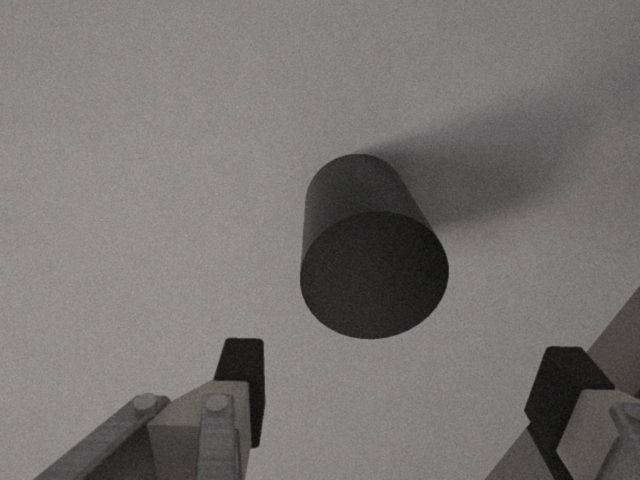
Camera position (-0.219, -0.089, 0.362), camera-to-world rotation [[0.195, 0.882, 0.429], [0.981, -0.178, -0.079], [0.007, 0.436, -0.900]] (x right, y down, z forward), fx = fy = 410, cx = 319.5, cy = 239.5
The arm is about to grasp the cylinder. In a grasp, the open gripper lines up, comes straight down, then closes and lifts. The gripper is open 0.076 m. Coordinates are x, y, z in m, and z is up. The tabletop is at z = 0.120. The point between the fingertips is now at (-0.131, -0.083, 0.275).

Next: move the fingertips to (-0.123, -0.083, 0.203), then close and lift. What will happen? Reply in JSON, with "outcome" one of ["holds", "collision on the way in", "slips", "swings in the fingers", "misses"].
{"outcome": "holds"}

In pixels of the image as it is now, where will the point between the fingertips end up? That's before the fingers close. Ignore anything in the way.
(372, 270)

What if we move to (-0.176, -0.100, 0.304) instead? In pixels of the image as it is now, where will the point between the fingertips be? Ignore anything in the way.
(306, 322)

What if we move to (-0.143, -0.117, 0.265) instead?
(277, 340)

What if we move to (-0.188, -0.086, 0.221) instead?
(343, 137)

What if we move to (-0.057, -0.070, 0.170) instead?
(403, 334)

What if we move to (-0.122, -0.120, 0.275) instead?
(278, 416)

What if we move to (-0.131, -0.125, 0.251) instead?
(265, 343)

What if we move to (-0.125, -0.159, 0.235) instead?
(189, 342)
